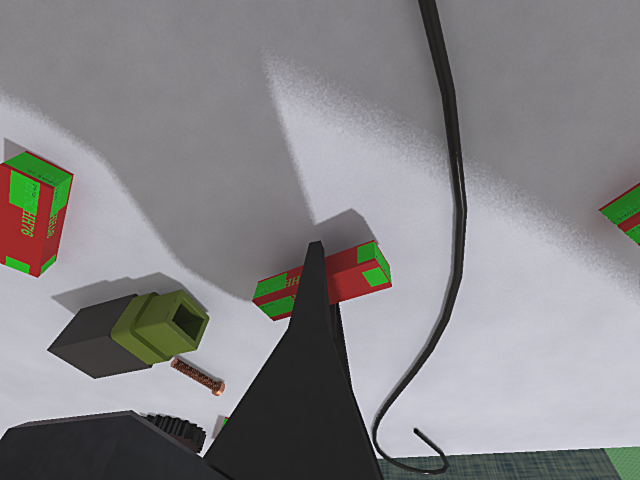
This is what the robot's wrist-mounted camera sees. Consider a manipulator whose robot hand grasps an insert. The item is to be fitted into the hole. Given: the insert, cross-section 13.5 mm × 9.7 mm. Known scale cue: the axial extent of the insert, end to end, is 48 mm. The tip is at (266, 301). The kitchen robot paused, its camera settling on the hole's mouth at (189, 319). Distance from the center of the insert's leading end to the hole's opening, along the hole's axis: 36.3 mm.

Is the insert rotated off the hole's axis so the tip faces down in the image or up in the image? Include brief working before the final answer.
Tip at (266, 301)
30 mm back along its center line: (334, 279)
If it were straight, that would be at (339, 284)
The difference has a component of 5.8 px up in the image
At about 2.84 px/mm, that's 5.8 / 2.84 = 2.0 mm
Its rear end leans asin(2.0 / 30) = 4° that way, so its tip points down in the image
Final answer: down

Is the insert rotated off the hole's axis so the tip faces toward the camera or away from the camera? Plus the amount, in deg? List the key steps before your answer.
Tip at (266, 301)
30 mm back along its center line: (334, 279)
If it were straight, that would be at (339, 284)
The difference has a component of 2.9 px toward the camera
At about 0.73 px/mm, that's 2.9 / 0.73 = 4.0 mm
Its rear end leans asin(4.0 / 30) = 8° that way, so its tip points away from the camera
Final answer: away, 8 degrees

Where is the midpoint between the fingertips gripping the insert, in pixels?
(323, 266)

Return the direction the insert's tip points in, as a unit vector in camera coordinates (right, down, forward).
[-0.86, 0.34, 0.38]

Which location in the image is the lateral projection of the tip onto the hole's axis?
(265, 301)
